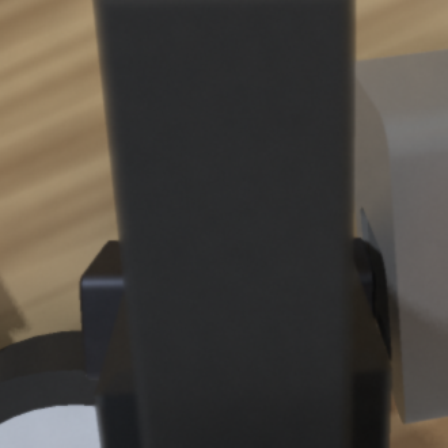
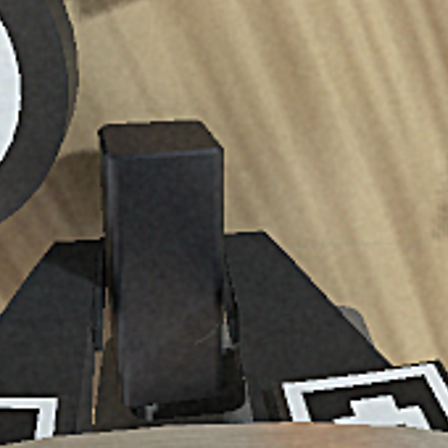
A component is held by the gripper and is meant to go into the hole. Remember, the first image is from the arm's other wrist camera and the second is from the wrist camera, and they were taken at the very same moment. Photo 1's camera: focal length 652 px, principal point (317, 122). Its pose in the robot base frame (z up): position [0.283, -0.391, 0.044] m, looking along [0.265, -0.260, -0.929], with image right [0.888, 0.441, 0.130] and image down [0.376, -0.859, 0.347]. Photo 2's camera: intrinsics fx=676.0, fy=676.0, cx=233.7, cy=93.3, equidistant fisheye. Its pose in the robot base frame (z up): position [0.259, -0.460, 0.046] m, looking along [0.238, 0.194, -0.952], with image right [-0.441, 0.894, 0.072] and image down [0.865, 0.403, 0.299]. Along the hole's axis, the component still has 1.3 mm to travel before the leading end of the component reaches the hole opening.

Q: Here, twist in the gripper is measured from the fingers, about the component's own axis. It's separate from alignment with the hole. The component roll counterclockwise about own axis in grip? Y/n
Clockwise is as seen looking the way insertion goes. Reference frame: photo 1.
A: yes
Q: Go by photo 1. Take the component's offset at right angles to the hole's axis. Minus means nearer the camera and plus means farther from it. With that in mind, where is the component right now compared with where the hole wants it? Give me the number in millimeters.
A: +1.7 mm
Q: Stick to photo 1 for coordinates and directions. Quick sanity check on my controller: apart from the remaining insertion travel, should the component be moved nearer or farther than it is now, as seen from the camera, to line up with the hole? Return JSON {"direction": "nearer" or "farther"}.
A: {"direction": "nearer"}
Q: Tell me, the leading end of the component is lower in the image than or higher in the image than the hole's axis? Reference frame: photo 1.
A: lower
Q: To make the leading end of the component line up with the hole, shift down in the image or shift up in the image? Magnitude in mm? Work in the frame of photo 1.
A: up, 2.6 mm
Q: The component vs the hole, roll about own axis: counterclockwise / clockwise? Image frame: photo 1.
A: counterclockwise
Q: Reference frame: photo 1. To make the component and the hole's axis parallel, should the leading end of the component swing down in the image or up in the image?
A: up
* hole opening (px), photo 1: (375, 281)
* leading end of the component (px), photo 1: (368, 301)
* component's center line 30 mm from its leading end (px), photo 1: (154, 305)
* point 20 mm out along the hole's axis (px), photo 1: (233, 303)
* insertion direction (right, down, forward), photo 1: [0.99, -0.14, 0.09]
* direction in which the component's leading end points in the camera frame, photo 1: [1.00, 0.00, 0.05]
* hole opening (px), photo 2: (187, 378)
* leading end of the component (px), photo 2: (166, 375)
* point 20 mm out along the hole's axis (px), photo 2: (168, 271)
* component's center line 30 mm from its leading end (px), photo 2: (159, 193)
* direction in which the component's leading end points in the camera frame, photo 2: [-0.01, 0.98, 0.22]
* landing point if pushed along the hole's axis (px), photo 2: (167, 381)
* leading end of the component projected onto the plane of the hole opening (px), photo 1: (377, 300)
